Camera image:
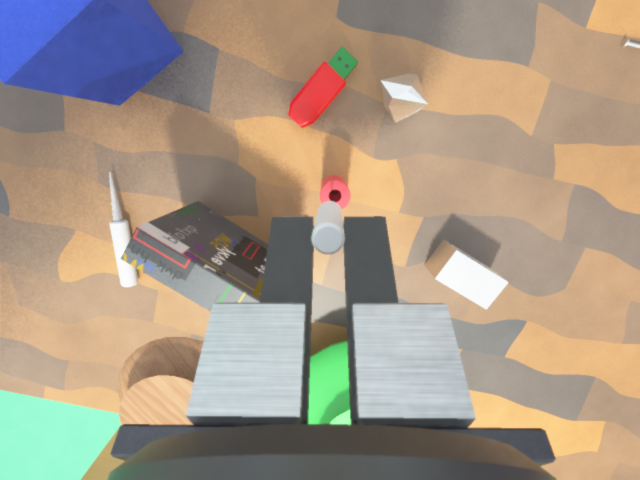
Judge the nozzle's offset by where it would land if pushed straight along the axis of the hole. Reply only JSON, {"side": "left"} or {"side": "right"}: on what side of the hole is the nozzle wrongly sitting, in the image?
{"side": "left"}

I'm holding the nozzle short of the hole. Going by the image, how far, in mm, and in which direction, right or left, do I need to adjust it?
2.4 mm, right

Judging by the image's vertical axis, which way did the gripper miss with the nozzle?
Down

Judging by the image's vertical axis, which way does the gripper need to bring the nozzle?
Up

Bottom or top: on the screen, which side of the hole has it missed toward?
bottom
